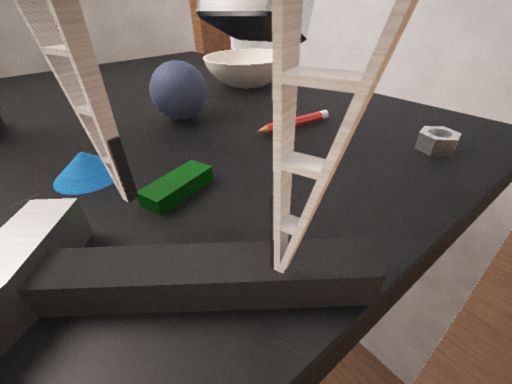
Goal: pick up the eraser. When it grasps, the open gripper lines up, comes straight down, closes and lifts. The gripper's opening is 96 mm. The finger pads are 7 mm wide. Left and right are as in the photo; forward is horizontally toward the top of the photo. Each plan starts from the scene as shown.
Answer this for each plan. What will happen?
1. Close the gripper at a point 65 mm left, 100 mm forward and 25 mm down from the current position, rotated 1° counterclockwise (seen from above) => A finger hits the eraser on the way in.
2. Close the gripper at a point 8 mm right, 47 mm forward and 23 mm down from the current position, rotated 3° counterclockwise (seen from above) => A finger hits the eraser on the way in.
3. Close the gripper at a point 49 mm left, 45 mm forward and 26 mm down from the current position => The fingers miss it, and close on air.
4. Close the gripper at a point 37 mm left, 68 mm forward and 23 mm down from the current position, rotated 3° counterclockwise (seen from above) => It's held firmly, and lifts cleanly.
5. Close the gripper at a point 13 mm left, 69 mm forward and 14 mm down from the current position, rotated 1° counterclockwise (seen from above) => The fingers miss it, and close on air.
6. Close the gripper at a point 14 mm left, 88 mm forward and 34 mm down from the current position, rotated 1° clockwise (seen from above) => A finger hits the table on the way in.
